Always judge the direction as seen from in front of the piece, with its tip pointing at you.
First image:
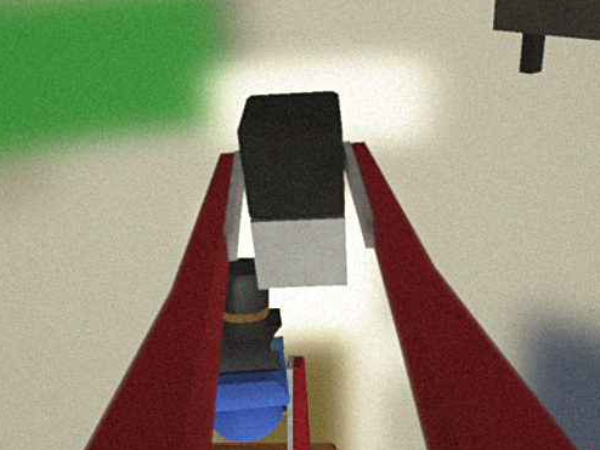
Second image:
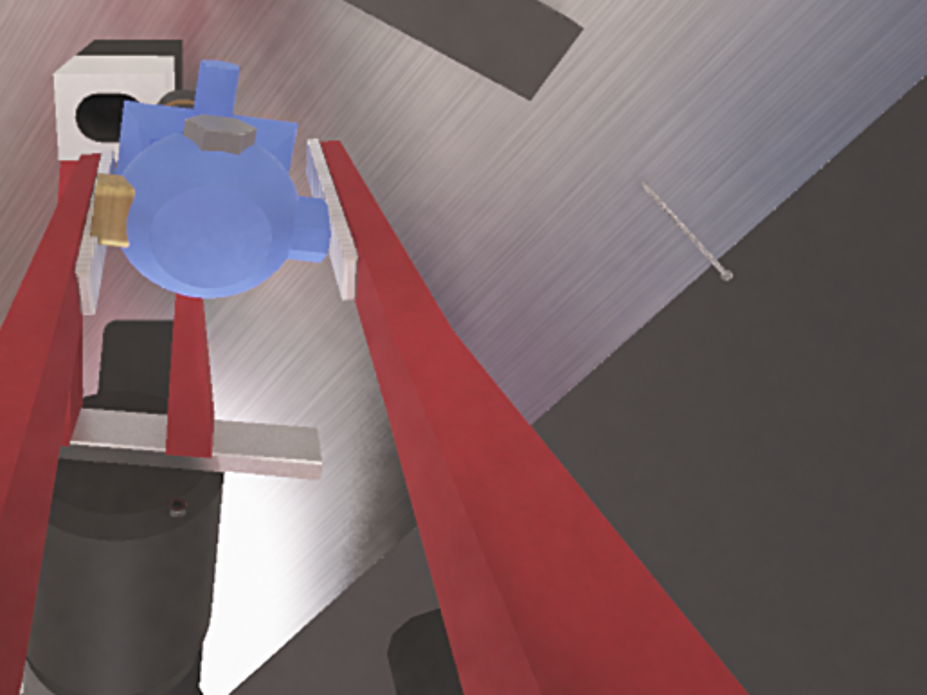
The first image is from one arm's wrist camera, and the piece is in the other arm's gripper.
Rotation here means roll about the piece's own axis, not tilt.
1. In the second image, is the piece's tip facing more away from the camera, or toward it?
away
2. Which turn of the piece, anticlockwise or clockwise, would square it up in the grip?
clockwise
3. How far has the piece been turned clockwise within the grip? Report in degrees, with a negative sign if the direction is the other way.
-11
